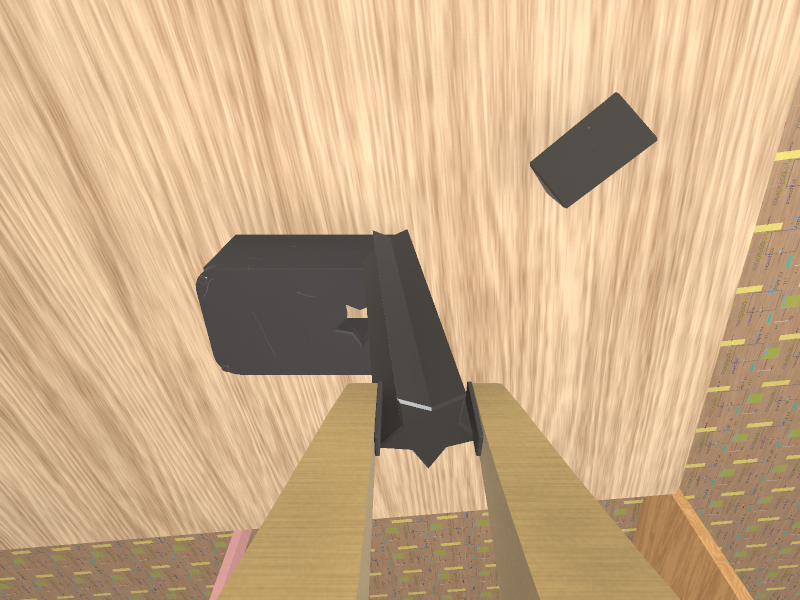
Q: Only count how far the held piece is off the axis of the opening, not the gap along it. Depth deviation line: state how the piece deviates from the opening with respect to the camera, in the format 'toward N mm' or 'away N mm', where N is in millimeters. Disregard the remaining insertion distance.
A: toward 41 mm

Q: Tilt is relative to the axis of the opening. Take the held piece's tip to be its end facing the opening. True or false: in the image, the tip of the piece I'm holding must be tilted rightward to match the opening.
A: True

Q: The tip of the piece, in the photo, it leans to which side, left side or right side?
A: left

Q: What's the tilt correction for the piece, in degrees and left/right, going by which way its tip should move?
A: 6° right

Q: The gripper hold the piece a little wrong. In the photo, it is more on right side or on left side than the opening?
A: Right side

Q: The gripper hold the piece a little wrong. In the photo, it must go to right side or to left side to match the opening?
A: Left side

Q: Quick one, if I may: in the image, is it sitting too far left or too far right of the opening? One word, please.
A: right
